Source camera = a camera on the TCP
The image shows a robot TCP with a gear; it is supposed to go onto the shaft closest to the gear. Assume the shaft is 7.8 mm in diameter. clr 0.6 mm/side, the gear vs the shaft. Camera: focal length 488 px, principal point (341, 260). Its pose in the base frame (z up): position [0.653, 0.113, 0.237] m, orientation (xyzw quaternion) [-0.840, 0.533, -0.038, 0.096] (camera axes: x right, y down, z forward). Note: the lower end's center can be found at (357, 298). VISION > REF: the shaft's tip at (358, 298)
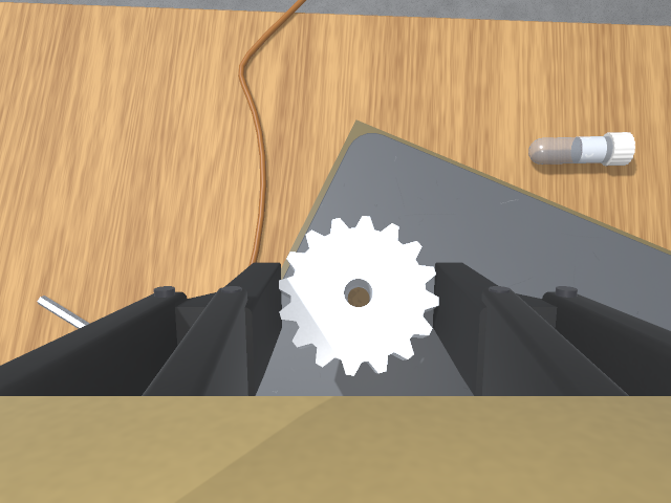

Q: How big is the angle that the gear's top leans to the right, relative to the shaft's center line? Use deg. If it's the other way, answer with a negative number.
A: 2
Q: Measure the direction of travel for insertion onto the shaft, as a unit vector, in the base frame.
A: [0.00, 0.00, -1.00]
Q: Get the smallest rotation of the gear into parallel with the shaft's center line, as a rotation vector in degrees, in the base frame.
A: [-2, -2, 0]
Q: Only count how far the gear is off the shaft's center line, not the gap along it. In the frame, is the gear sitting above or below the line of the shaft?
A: Below
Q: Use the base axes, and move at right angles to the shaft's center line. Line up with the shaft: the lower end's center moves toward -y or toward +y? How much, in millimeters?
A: 0 mm
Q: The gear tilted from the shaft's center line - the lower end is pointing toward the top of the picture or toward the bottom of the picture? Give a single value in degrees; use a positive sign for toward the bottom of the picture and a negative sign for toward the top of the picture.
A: 1
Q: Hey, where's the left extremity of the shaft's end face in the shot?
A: (347, 298)
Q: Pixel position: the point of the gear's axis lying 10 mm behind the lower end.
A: (358, 294)
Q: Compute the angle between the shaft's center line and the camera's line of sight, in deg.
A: 7
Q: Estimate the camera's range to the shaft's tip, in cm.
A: 17.5 cm
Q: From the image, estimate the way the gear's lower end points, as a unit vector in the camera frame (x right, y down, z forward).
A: [0.00, 0.22, 0.98]
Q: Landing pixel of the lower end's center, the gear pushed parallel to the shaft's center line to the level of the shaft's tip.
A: (357, 301)
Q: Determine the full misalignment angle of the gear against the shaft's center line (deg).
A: 2
